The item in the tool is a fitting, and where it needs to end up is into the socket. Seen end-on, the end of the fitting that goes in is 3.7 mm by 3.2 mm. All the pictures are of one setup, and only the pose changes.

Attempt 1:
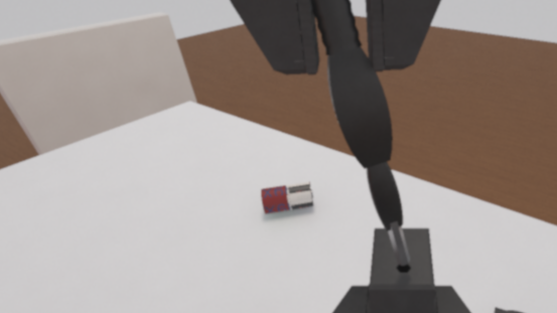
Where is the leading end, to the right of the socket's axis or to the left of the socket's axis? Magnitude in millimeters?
0 mm
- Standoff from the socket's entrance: 4 mm

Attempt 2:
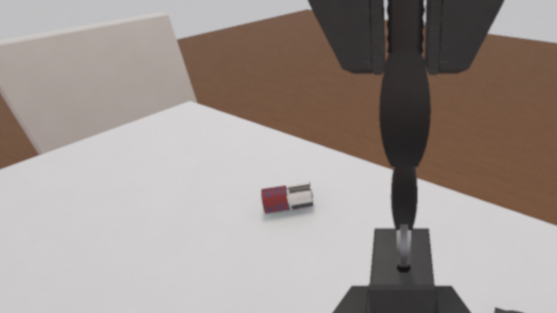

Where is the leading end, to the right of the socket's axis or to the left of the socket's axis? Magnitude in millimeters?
0 mm
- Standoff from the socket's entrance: 2 mm

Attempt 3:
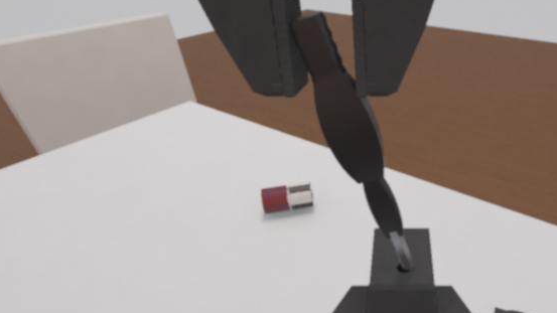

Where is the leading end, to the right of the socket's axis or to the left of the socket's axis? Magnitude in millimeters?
Right, 1 mm
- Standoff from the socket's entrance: 1 mm

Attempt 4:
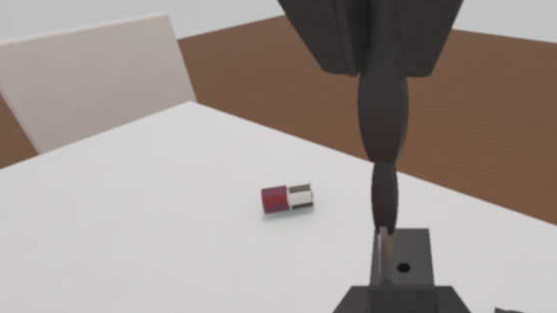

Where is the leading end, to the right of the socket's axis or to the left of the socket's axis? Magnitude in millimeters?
Left, 5 mm
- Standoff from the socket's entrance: 2 mm

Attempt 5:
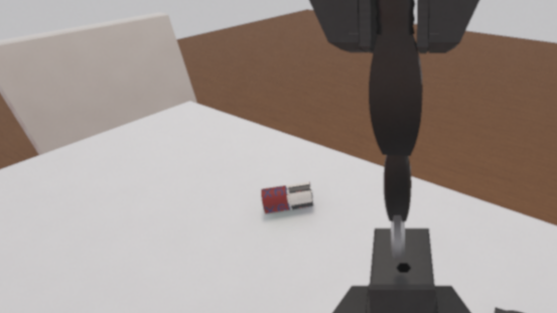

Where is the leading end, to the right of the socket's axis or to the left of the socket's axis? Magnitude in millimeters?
Left, 1 mm
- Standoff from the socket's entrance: 6 mm
